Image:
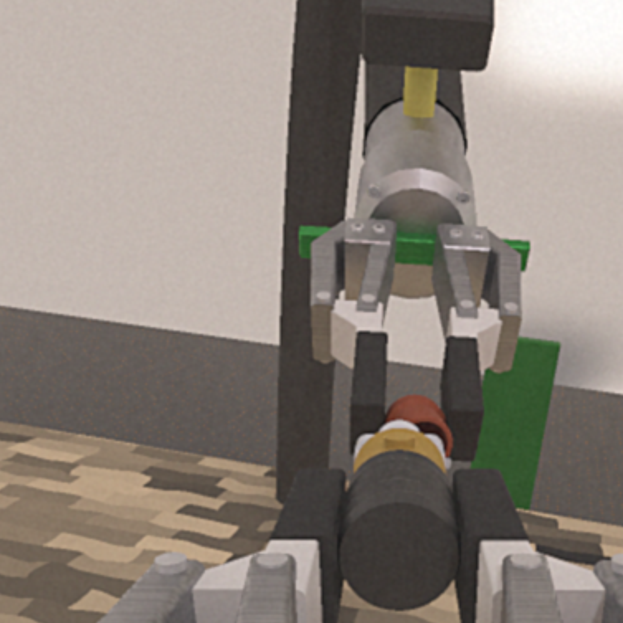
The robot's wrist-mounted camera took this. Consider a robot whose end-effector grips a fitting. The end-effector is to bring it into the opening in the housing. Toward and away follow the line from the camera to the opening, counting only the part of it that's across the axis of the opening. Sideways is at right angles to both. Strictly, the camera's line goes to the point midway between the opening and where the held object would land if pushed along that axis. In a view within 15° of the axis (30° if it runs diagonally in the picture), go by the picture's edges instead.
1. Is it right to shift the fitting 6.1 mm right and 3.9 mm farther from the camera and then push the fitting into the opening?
Not yet. Swing the fitting's back end 6° right and 3° farther from the camera, pivoting on its tip. Then make that move, and guide it straight in.
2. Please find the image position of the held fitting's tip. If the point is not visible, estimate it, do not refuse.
(399, 443)
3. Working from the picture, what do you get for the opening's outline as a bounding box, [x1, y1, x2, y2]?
[401, 421, 447, 467]
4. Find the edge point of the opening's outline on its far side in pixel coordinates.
(434, 464)
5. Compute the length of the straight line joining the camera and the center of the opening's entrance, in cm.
20.5 cm
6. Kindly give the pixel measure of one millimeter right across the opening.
3.5
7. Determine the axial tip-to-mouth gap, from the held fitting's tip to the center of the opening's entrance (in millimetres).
0.9 mm
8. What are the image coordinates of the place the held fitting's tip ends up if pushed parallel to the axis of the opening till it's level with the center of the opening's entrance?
(399, 442)
